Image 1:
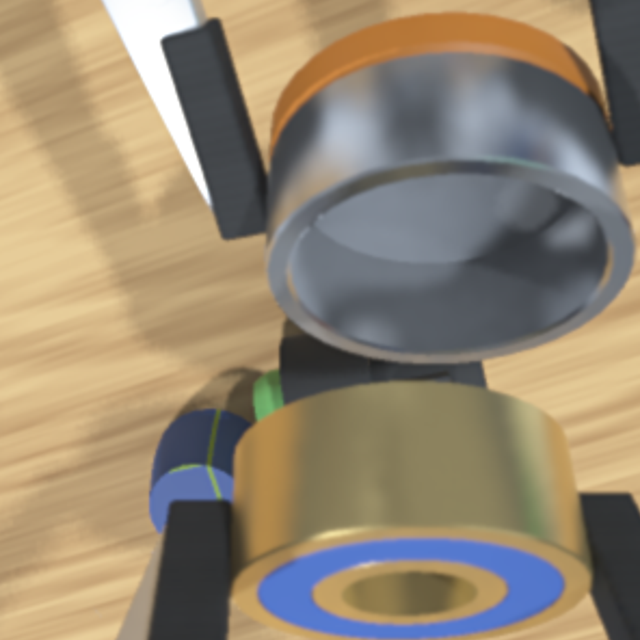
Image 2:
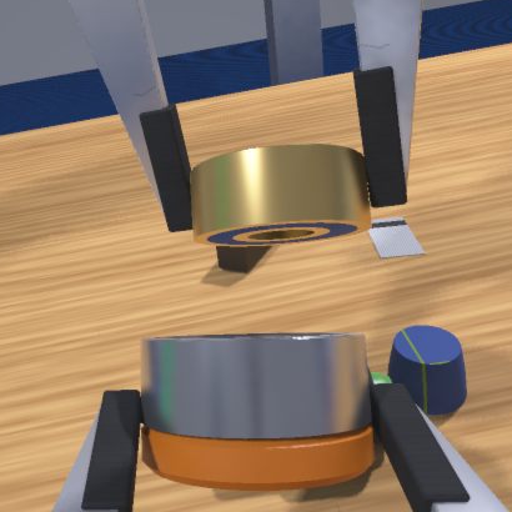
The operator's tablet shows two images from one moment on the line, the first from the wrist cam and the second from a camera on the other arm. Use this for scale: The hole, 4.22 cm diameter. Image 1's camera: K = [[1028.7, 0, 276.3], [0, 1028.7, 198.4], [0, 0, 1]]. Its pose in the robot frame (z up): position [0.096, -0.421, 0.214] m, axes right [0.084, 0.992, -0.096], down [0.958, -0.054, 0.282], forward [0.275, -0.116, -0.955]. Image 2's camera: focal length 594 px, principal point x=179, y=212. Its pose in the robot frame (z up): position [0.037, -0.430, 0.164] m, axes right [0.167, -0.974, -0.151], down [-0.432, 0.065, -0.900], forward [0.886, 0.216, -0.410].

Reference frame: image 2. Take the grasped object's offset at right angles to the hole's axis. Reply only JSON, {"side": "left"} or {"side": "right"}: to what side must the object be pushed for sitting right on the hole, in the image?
{"side": "left"}

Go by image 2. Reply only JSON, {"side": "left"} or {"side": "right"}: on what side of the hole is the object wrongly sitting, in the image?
{"side": "right"}

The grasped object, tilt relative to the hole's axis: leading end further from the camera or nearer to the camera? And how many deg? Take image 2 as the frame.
1 degree further

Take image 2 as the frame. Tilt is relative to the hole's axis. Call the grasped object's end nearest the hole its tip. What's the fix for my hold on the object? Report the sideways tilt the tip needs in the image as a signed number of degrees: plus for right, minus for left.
-2°

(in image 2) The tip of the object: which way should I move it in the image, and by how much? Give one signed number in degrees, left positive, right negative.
2°

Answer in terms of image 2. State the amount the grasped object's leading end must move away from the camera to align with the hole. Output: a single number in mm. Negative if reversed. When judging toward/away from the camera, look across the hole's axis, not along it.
-6.5

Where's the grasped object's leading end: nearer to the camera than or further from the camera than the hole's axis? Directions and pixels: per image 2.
Further

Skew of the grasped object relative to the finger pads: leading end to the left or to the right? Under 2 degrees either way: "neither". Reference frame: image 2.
neither

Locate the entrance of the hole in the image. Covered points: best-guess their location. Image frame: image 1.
x=447, y=275

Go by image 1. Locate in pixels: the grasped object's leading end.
x=399, y=462

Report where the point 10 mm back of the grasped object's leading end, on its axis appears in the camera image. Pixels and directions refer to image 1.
x=405, y=540

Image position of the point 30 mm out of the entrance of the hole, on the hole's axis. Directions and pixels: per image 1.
x=465, y=490

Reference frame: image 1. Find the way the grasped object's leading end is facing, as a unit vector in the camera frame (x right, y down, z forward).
[0.01, -0.78, 0.63]

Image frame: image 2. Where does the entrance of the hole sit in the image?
x=250, y=335

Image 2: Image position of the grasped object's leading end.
x=280, y=235

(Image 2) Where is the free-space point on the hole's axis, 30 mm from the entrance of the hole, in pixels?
x=244, y=204

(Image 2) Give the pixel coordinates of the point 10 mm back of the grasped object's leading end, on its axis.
x=277, y=194

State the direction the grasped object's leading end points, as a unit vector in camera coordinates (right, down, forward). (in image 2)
[0.05, 0.98, -0.18]

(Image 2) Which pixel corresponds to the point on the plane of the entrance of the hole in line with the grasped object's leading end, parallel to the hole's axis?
x=286, y=334

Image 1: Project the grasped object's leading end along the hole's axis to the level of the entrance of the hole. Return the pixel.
x=392, y=306

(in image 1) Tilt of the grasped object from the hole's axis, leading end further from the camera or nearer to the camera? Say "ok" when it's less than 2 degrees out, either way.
ok
